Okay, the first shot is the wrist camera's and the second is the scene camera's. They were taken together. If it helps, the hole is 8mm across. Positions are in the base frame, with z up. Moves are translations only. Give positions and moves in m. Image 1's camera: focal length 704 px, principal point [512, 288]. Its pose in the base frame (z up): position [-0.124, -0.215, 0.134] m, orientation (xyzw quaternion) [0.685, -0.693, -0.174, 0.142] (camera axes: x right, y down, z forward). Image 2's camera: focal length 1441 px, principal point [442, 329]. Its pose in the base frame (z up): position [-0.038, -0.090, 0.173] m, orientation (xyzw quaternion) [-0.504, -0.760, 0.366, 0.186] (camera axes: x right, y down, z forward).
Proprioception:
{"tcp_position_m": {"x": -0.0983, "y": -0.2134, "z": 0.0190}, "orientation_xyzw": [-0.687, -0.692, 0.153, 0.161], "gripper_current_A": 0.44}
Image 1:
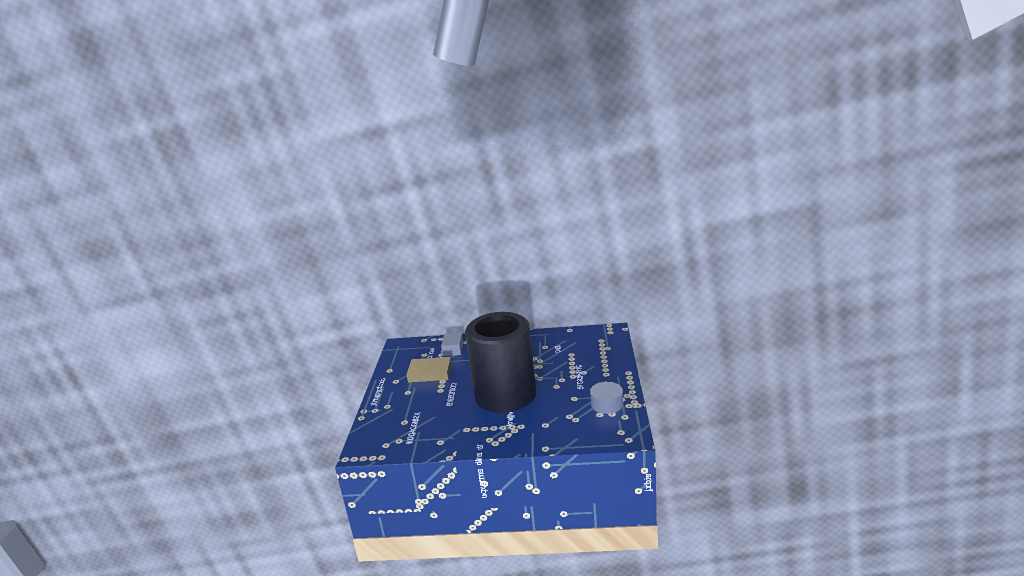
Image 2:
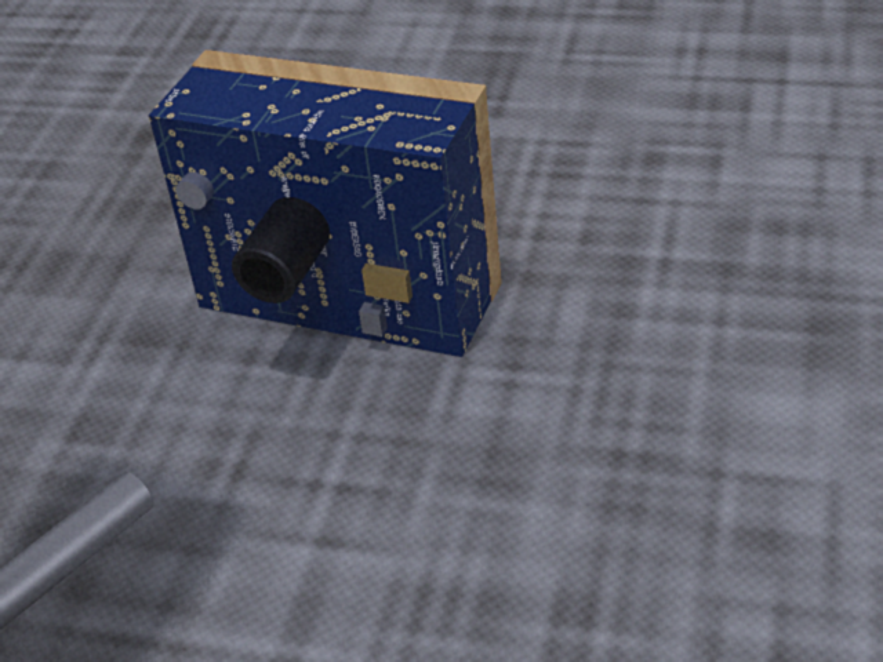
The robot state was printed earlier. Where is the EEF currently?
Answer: {"x": -0.0983, "y": -0.2134, "z": 0.0190}

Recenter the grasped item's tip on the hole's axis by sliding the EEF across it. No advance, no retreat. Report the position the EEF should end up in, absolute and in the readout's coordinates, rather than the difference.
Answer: {"x": -0.0982, "y": -0.2152, "z": 0.0215}
